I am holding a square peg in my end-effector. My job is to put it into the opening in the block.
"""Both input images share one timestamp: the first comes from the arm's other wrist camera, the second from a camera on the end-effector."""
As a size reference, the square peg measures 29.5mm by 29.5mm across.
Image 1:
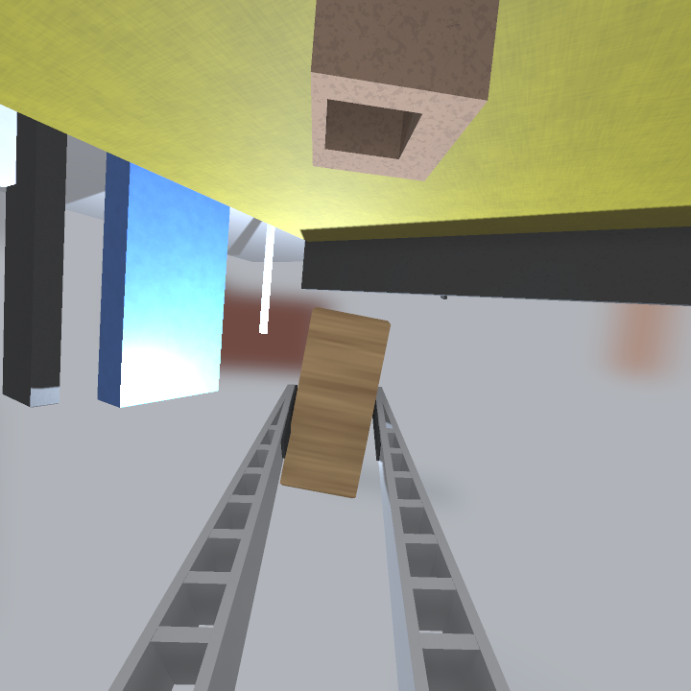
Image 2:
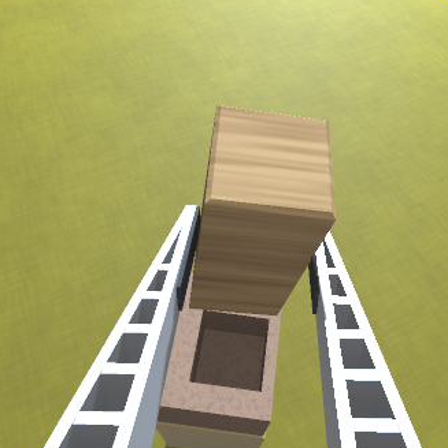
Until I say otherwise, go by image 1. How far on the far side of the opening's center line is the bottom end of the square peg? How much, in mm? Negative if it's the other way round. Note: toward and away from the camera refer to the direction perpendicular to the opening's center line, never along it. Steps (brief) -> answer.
Image 1: tip at (351, 314), opening at (368, 133)
Image 2: tip at (235, 271), opening at (231, 348)
Let g be the gap along the axis, d the offset away from image 1's camera, and s the offset to the right in image 1
s ≈ 0.1 mm
In image 1 it looks 63.5 mm out along the axis: 0.88 g + 0.48 d = 63.5
In image 2 it looks 25.3 mm out along the axis: 0.26 g + 0.96 d - 0.02 s = 25.3
Solving: g = 67.8 mm, d = 8.0 mm
So: 8.0
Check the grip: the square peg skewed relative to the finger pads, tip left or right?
Right
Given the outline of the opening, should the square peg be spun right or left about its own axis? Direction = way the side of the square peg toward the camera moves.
Right
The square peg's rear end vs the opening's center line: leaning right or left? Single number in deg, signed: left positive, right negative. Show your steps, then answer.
Tip at (351, 314)
50 mm back along its center line: (328, 431)
If it were straight, that would be at (340, 432)
The difference has a component of 12.0 px left
At about 2.36 px/mm, that's 12.0 / 2.36 = 5.1 mm
Its rear end leans asin(5.1 / 50) = 6° that way, so its tip points right
So: 6
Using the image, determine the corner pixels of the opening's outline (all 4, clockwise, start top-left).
(327, 98), (422, 113), (398, 159), (324, 148)
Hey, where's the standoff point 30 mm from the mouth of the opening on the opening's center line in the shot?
(360, 214)
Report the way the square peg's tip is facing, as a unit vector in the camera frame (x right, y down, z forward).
[0.19, -0.98, -0.06]
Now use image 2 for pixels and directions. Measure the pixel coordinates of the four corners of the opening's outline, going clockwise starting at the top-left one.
(203, 309), (269, 319), (261, 391), (189, 381)
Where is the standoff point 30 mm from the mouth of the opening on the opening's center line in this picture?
(232, 328)
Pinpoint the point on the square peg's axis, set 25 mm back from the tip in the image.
(246, 240)
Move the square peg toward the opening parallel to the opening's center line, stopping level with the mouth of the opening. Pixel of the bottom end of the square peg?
(231, 331)
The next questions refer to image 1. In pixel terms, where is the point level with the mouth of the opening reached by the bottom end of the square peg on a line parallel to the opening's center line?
(367, 144)
